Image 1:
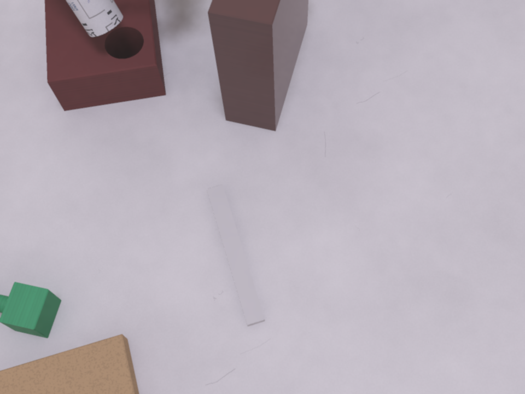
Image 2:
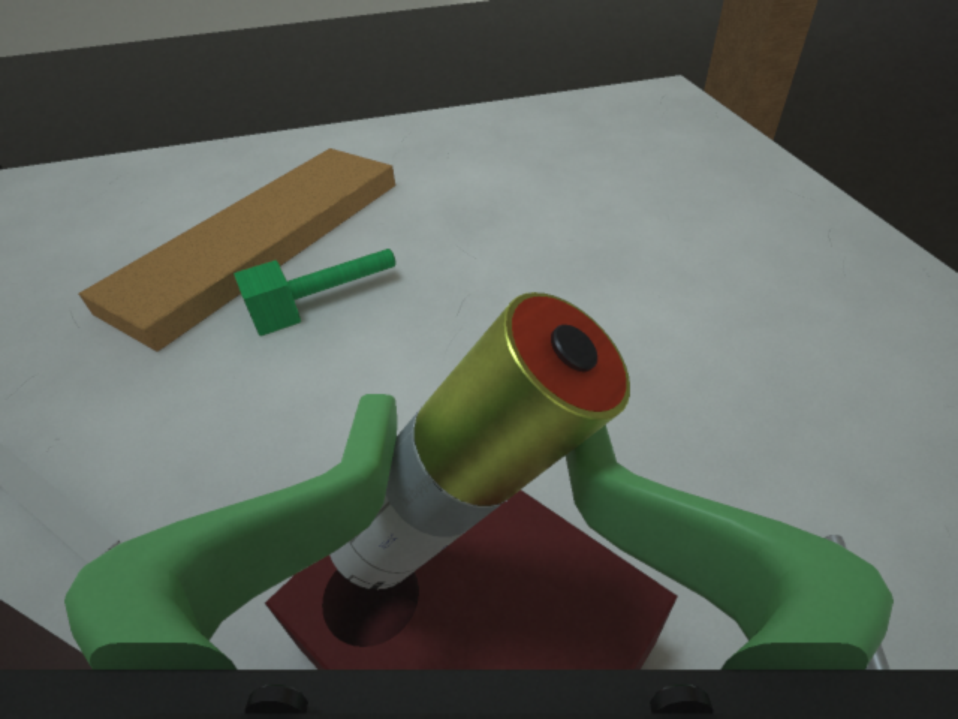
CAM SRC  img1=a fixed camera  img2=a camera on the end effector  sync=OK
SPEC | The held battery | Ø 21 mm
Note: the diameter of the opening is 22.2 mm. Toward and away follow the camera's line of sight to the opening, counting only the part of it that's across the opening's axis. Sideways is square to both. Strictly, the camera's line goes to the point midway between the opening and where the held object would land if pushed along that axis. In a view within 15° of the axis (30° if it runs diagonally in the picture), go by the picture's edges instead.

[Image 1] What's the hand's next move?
Swing the held battery's top 11 degrees right and 31 degrees closer to the camera, pivoting on its tip. Shift the held battery 5.8 mm right. Then slide it straight in.
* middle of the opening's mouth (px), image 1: (124, 42)
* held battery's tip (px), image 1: (106, 26)
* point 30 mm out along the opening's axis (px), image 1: (110, 6)
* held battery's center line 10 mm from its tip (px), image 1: (96, 9)
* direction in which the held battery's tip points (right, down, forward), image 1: [0.40, 0.70, 0.59]
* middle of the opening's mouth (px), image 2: (370, 595)
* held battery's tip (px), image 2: (373, 539)
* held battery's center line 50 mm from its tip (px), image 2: (494, 423)
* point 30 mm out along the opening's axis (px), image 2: (342, 530)
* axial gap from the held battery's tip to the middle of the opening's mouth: 16.9 mm
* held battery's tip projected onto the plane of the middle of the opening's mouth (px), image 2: (386, 574)
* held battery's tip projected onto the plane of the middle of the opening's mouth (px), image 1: (114, 45)

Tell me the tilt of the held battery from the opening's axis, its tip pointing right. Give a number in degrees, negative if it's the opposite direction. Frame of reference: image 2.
-27

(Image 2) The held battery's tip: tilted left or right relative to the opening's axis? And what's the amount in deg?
left, 27 degrees
